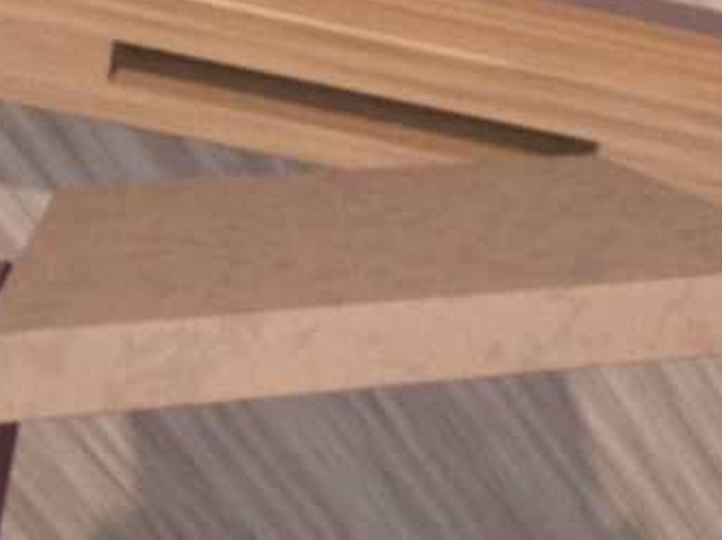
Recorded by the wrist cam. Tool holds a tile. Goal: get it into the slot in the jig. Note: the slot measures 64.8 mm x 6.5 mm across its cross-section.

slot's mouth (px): [356, 113]
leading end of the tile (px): [337, 195]
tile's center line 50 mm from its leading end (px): [418, 301]
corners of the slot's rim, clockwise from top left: [113, 39], [601, 142], [587, 183], [106, 84]
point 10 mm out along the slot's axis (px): [353, 150]
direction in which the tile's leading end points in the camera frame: [-0.18, -0.04, 0.98]
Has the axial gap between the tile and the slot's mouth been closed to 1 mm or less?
no
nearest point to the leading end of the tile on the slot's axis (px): [351, 179]
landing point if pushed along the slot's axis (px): [344, 127]
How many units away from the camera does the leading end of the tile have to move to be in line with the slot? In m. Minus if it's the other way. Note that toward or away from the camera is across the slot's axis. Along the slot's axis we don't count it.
-0.0023
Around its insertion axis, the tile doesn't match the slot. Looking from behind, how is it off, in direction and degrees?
Counter-clockwise by 13.3°
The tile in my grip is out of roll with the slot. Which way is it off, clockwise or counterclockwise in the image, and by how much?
Counterclockwise, by 13.3°.
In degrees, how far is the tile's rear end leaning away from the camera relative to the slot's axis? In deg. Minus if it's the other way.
-22.1
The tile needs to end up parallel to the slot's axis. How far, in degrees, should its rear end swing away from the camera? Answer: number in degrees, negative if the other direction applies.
+22.1
